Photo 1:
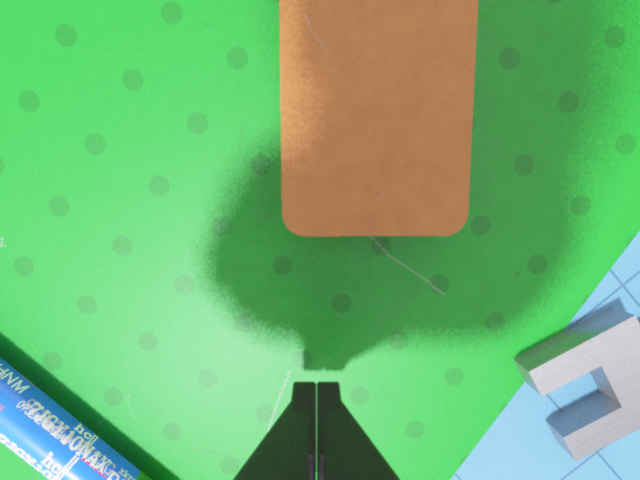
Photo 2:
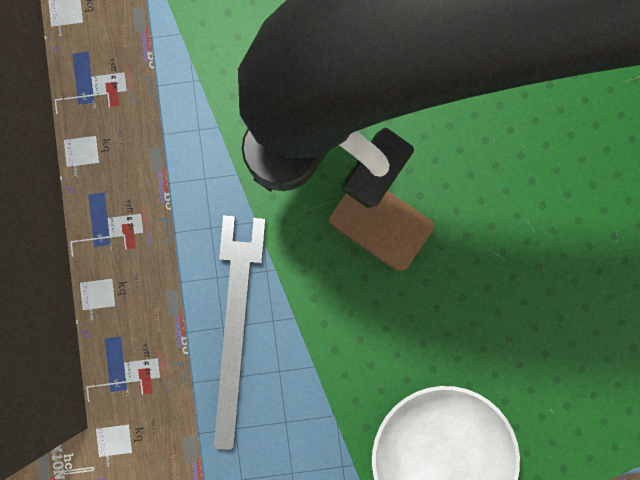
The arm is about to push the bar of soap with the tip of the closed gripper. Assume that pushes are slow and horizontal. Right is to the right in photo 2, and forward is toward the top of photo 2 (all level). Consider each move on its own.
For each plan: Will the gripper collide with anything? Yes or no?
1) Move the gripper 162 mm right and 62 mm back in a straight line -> Yes
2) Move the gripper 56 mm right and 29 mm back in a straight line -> Yes
